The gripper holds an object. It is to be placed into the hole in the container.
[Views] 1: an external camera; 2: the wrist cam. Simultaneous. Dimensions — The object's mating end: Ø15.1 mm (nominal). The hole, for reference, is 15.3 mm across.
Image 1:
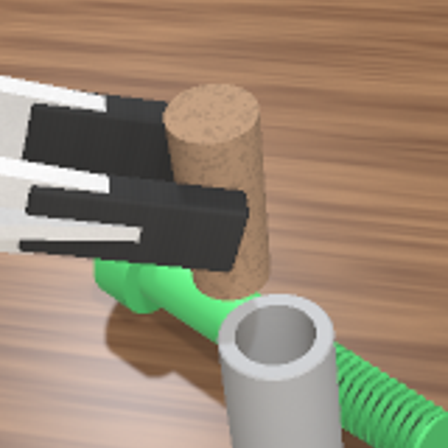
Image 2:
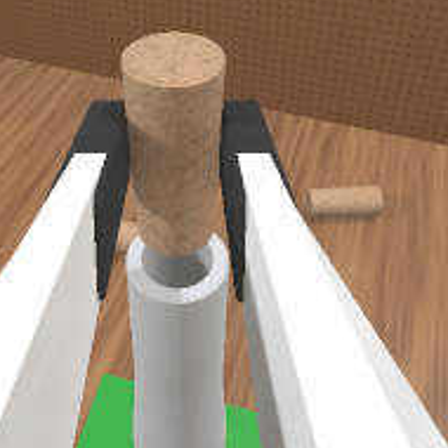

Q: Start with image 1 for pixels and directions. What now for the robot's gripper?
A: Move the object 6.8 mm to the right. Then slide it straight in.
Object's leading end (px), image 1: x=231, y=272
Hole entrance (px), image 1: x=275, y=334
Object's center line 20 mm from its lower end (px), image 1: x=220, y=189
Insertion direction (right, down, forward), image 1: [0.08, 0.80, 0.59]
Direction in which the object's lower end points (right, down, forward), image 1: [0.08, 0.80, 0.59]
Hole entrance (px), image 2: x=177, y=257
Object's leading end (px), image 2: x=175, y=225
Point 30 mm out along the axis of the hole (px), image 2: x=175, y=149
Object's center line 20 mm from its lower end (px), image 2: x=174, y=142
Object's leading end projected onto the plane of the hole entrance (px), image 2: x=176, y=284
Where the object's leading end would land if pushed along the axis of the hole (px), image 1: x=239, y=338
